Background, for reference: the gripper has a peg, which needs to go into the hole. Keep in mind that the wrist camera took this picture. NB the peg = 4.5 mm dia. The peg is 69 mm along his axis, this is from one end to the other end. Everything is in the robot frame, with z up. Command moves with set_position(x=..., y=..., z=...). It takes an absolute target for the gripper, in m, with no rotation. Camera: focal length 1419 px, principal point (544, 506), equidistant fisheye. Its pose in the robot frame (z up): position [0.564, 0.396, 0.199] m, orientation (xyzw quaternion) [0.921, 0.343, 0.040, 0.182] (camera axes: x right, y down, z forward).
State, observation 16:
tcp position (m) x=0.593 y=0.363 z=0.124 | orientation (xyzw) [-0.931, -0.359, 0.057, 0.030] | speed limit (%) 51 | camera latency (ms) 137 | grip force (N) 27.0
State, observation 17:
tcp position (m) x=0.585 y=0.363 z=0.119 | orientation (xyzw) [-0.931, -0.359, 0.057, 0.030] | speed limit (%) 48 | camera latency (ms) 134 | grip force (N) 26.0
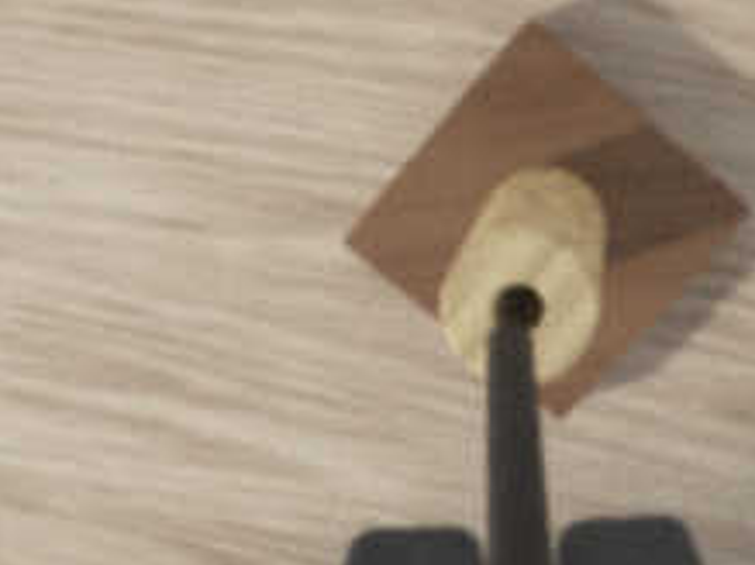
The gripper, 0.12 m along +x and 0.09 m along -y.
set_position(x=0.705, y=0.273, z=0.119)
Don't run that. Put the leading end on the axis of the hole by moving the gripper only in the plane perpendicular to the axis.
set_position(x=0.585, y=0.364, z=0.119)
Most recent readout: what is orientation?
[-0.931, -0.359, 0.057, 0.030]
